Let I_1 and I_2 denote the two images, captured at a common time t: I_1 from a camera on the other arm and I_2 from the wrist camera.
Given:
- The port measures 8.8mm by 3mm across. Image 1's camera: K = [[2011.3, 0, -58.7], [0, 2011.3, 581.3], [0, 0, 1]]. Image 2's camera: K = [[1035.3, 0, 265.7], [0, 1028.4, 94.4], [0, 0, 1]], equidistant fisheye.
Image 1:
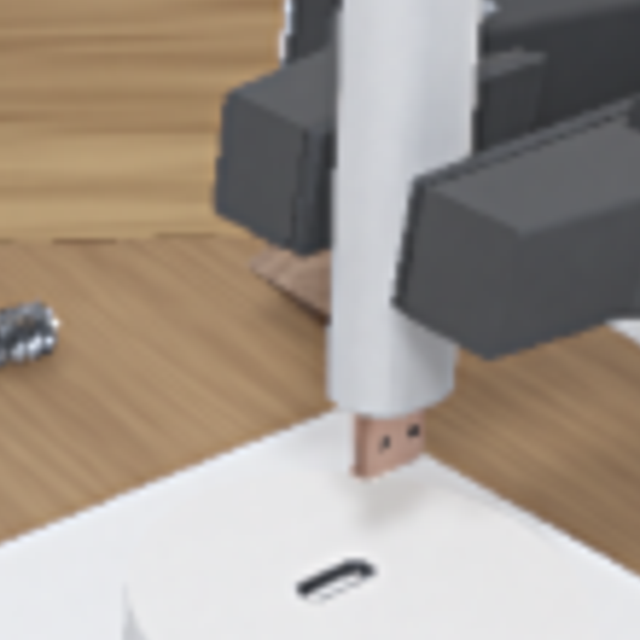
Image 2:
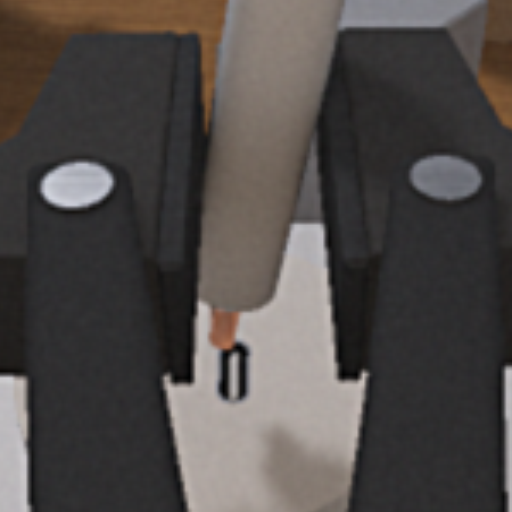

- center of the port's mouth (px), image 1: (335, 579)
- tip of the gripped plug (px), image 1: (386, 466)
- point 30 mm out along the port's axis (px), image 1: (377, 289)
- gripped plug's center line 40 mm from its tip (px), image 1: (410, 18)
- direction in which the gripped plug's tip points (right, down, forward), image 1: [0.06, 0.88, 0.47]
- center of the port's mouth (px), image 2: (233, 371)
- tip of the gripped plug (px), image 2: (221, 319)
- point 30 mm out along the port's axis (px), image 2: (233, 152)
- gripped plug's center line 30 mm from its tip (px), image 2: (270, 71)
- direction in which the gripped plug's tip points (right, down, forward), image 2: [-0.16, 0.81, 0.57]
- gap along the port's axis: 12 mm
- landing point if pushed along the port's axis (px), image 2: (222, 394)
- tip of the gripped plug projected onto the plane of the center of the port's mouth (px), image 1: (369, 572)
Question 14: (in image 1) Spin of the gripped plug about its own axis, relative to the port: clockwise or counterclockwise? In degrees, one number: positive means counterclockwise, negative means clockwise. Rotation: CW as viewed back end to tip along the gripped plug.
+1.4
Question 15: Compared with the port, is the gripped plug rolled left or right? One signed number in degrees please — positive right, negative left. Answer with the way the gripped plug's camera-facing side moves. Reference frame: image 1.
+1.4
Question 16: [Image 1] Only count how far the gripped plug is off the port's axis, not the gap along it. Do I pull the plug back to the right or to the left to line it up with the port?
left
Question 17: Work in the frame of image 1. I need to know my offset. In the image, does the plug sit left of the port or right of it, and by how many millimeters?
Right of it, 3 mm
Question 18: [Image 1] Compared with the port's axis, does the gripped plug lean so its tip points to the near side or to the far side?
near side
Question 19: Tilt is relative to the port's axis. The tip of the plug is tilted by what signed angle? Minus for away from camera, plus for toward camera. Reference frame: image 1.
+6.3°
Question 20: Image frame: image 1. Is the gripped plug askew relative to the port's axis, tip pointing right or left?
right
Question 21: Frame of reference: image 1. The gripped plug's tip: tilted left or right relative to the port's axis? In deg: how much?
right, 5.2 deg
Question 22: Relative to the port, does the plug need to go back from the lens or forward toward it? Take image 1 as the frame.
Forward toward the lens, 2 mm.
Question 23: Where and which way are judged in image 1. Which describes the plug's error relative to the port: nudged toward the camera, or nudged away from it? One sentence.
It's nudged away from the camera.
